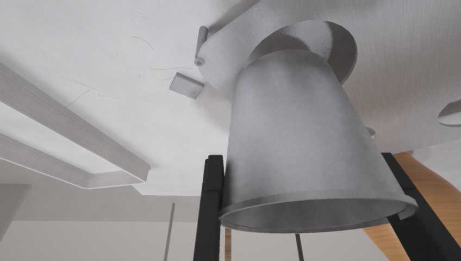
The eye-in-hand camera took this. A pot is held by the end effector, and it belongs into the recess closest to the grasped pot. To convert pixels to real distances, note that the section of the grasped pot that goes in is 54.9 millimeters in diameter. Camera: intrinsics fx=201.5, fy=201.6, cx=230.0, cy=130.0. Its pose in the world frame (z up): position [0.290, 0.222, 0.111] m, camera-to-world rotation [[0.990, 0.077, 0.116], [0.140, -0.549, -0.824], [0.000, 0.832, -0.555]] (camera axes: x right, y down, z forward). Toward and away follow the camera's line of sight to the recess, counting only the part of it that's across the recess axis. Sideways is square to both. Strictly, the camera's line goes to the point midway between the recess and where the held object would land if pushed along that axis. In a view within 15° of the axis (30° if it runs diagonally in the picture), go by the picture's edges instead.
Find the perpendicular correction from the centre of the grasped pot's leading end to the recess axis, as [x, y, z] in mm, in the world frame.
[4.4, 12.4, 0.0]

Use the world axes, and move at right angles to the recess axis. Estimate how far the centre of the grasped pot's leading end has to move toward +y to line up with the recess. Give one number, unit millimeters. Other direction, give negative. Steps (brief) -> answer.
Move to the right ≈ 10.0 mm, along [0.86, 0.51, 0.00]
Move further from the camera ≈ -8.5 mm, along [0.51, -0.86, 0.00]
y: 10.0 × 0.51 + -8.5 × -0.86 = 12.4 mm
=> 12.4

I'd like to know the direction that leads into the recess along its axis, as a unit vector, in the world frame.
[0.00, 0.00, -1.00]

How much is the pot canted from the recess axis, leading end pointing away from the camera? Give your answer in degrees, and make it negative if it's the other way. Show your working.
If it were straight, the pot would be seen about 47° from end-on
It's seen about 47° from end-on
Its back end leans 47 - 47 = 0°
=> 0

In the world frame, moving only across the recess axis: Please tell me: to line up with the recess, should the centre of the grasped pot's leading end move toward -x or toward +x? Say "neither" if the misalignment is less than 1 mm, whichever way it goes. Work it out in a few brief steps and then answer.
Move to the right ≈ 10.0 mm, along [0.86, 0.51, 0.00]
Move further from the camera ≈ -8.5 mm, along [0.51, -0.86, 0.00]
x: 10.0 × 0.86 + -8.5 × 0.51 = 4.3 mm
=> +x

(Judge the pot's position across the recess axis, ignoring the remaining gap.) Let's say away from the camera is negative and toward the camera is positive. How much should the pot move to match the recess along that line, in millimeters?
+8.5 mm

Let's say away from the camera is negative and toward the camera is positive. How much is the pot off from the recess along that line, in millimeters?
-8.5 mm
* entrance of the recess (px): [296, 74]
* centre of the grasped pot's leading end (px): [281, 91]
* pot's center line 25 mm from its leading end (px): [288, 127]
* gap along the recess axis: 1.1 mm
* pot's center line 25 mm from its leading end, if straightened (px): [288, 127]
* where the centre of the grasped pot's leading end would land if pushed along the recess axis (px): [280, 90]
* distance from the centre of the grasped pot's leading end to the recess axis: 13.1 mm
